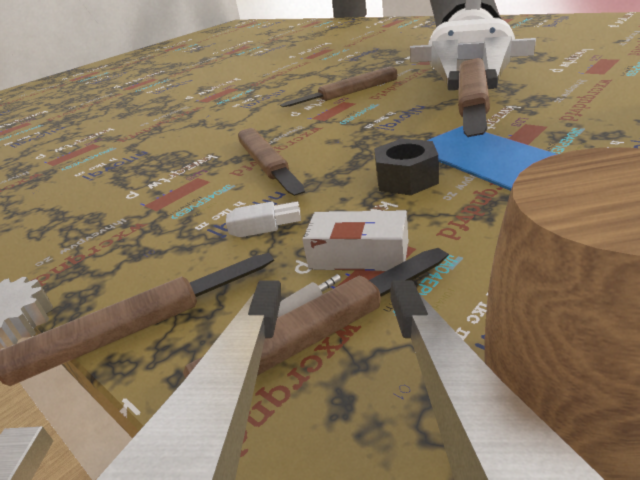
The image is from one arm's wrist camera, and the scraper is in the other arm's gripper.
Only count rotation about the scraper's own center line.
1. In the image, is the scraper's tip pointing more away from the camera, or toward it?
Toward
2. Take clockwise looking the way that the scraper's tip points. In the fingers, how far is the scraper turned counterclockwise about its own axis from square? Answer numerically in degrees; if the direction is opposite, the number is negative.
-10
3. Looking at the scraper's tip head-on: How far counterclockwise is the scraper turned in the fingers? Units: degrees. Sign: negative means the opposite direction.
10
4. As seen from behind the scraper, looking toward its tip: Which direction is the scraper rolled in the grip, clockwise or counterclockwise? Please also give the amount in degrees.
10 deg clockwise
